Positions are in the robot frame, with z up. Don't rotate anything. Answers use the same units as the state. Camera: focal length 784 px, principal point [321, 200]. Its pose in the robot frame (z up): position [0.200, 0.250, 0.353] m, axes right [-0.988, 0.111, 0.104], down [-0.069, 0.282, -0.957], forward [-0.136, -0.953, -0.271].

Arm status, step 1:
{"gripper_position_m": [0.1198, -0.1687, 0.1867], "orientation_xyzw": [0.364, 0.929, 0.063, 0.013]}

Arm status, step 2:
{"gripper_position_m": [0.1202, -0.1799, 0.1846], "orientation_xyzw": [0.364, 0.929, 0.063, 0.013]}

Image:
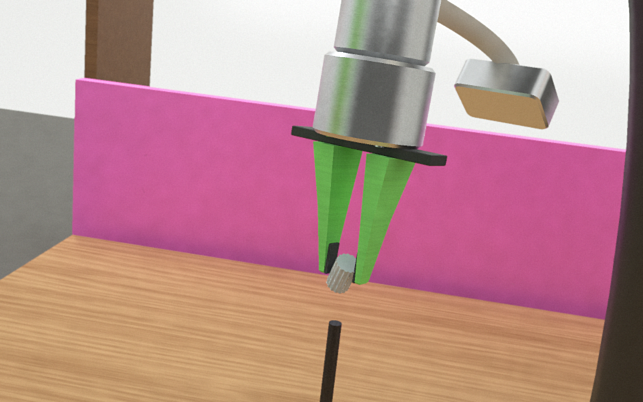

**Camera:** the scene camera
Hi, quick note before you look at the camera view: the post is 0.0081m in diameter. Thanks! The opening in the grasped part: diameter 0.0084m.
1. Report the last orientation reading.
[0.364, 0.929, 0.063, 0.013]
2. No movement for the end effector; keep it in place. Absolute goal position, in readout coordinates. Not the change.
[0.1202, -0.1799, 0.1846]
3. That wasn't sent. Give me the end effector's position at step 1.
[0.1198, -0.1687, 0.1867]
